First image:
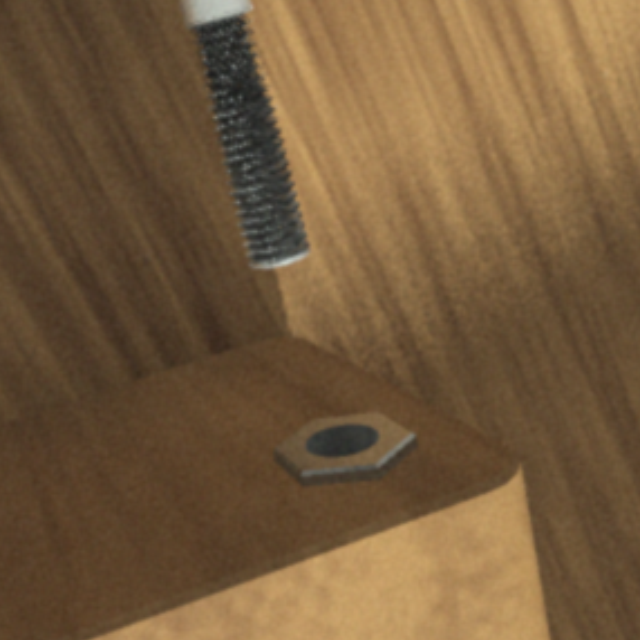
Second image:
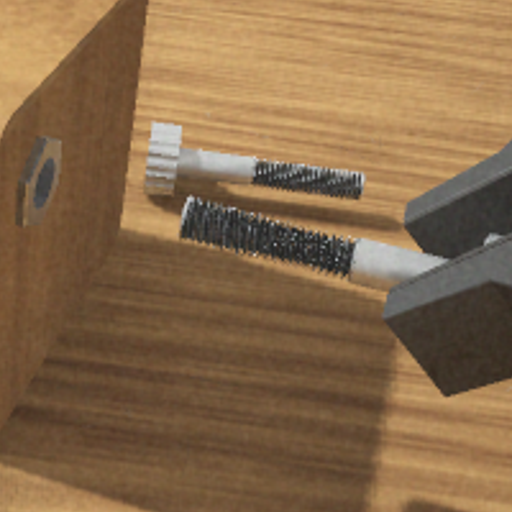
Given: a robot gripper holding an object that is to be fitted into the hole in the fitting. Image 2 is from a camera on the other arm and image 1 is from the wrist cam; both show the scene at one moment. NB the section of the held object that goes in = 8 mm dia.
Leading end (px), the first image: x=279, y=258
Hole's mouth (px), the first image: x=341, y=440
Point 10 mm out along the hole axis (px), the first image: x=326, y=367
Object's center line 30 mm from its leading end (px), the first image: x=216, y=9
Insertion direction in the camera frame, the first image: [0.25, 0.94, 0.22]
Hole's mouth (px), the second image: x=44, y=183
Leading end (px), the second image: x=184, y=217
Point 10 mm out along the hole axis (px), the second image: x=98, y=198
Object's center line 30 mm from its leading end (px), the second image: x=359, y=261
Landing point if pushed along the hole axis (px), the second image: x=49, y=179
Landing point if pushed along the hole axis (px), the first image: x=320, y=444
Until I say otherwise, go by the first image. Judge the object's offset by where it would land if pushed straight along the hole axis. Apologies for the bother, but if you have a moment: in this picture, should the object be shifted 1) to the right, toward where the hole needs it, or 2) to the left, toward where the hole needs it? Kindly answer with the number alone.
1
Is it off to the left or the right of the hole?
left
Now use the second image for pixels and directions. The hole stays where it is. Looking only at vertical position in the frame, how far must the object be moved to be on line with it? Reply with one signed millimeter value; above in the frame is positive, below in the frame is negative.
-1 mm
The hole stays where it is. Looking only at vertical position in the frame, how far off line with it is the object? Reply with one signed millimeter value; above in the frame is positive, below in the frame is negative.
+1 mm
